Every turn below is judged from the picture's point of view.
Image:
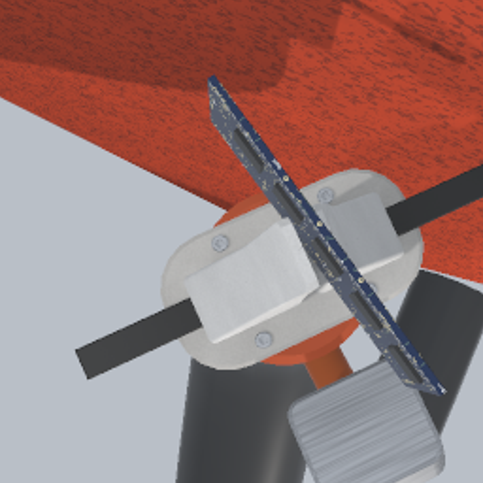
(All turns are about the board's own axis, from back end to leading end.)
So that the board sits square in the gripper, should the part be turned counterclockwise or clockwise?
clockwise
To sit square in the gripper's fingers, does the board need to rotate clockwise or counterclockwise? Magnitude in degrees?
clockwise, 12°
